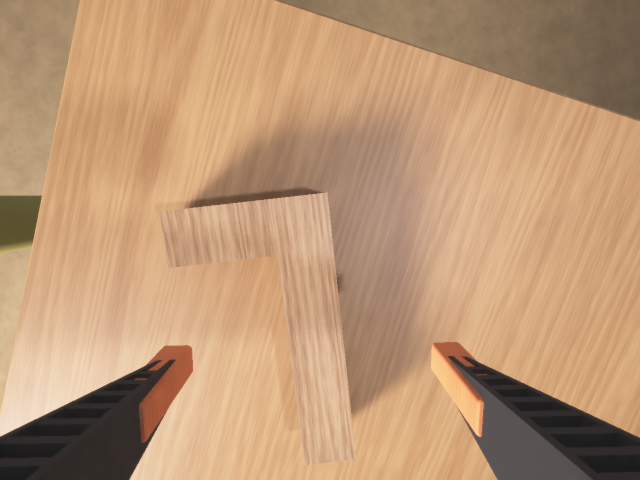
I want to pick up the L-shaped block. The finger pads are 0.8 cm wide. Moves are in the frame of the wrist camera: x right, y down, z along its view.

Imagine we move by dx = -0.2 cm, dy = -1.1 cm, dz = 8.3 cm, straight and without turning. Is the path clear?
Yes.

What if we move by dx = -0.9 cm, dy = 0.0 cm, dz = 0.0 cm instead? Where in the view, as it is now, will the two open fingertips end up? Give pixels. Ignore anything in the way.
(168, 359) and (406, 356)

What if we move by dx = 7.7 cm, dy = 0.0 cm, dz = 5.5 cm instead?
(382, 322) and (545, 320)

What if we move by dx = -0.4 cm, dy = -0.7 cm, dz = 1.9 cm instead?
(199, 325) and (406, 323)

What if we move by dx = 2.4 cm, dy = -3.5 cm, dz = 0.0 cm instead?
(260, 259) and (497, 258)

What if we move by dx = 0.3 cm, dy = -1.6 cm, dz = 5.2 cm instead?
(238, 291) and (404, 290)

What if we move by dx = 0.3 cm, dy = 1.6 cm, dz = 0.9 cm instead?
(208, 392) and (430, 389)
